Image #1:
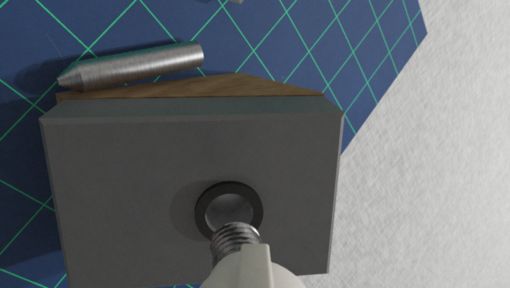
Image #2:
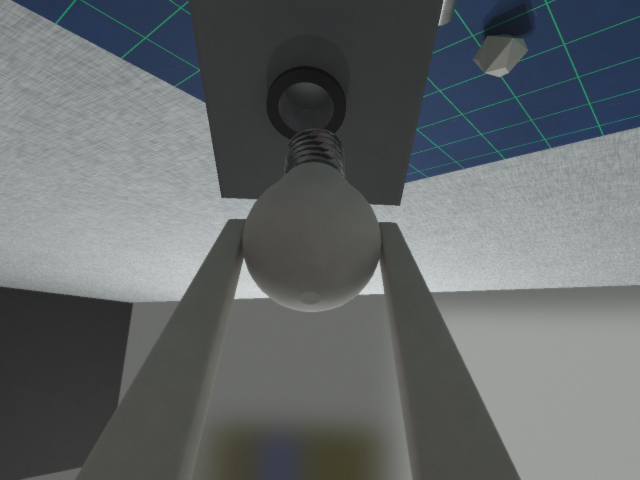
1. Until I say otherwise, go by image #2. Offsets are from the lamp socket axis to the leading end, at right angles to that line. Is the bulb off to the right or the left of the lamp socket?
It's off to the right.
